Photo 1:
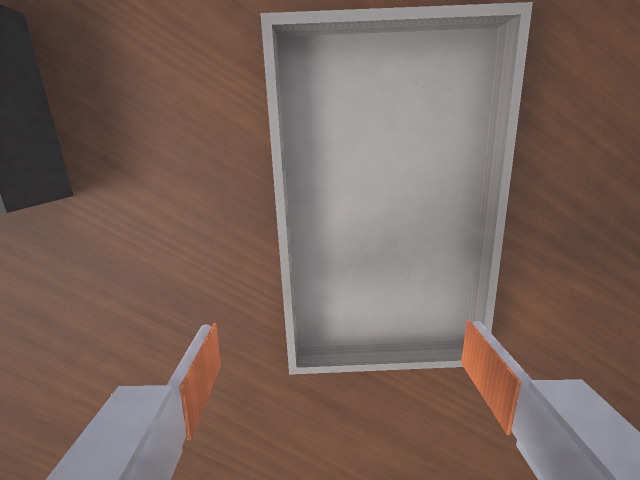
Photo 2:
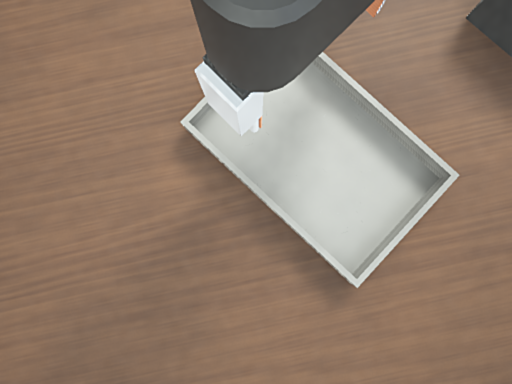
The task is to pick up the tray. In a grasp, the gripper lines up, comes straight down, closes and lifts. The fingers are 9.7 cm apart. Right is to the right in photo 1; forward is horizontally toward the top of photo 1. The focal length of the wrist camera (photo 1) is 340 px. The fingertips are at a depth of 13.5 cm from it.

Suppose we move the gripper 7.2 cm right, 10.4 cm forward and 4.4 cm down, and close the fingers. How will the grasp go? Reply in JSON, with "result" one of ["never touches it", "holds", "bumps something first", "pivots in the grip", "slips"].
{"result": "holds"}
